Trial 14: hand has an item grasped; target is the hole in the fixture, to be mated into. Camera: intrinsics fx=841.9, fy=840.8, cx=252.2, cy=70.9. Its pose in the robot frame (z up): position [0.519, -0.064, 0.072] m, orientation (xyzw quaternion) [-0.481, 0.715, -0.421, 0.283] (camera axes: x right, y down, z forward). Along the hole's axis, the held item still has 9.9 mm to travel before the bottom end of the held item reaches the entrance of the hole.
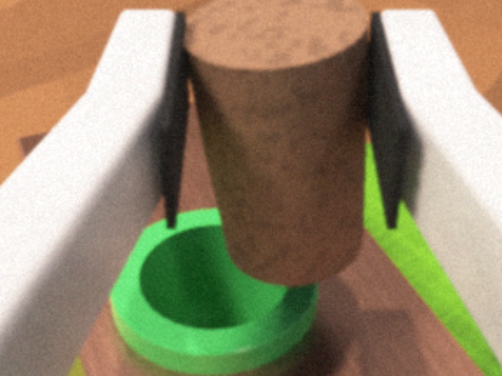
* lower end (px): (294, 237)
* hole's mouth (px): (214, 272)
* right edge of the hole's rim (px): (289, 273)
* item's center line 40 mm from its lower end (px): (275, 44)
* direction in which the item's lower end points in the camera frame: [0.10, 0.87, 0.48]
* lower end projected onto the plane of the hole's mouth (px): (293, 278)

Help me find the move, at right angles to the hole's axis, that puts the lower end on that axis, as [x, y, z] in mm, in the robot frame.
[6.9, 13.3, 0.0]

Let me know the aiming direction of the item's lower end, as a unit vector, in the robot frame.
[-0.04, -0.09, -1.00]

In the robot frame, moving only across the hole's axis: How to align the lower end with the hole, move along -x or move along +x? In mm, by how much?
+x, 6.9 mm

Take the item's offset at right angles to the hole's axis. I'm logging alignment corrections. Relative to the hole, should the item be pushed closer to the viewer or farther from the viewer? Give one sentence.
It should be pushed farther from the viewer.

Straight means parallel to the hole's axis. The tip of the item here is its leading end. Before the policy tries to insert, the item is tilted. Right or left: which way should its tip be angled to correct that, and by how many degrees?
Left, 6 degrees

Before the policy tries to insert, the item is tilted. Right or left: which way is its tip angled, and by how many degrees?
Right, 6 degrees

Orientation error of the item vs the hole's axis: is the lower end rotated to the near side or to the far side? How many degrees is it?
0°
